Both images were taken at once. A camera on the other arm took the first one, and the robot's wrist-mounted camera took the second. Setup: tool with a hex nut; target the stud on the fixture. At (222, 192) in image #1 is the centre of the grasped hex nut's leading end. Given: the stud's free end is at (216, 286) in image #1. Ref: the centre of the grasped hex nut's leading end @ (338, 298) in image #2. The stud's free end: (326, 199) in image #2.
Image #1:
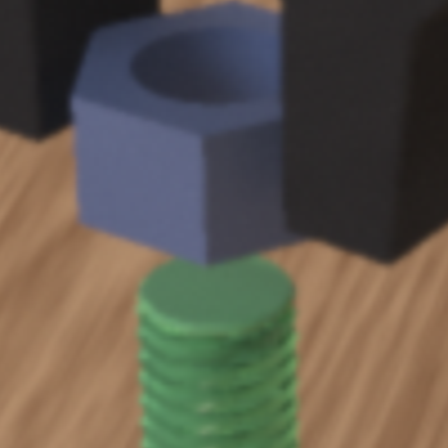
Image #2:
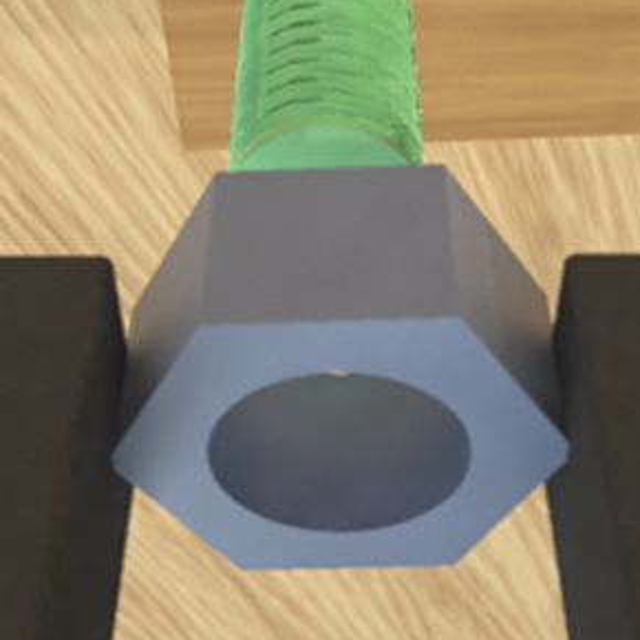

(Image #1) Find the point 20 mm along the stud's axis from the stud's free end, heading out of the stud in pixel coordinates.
(209, 39)
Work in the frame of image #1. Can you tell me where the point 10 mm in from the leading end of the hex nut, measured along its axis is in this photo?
(218, 67)
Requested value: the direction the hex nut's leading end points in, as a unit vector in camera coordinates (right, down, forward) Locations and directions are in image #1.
[0.01, 0.92, 0.39]
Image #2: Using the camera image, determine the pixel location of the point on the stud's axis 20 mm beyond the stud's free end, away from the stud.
(325, 494)
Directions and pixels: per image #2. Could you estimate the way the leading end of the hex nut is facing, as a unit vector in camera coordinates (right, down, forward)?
[0.01, -0.64, 0.77]
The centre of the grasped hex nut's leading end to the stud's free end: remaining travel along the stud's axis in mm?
7.9 mm
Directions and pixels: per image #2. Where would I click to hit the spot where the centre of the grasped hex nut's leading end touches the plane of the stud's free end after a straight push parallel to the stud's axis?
(337, 197)
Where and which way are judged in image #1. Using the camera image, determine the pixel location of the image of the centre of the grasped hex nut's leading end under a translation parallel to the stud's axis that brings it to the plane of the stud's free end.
(224, 288)
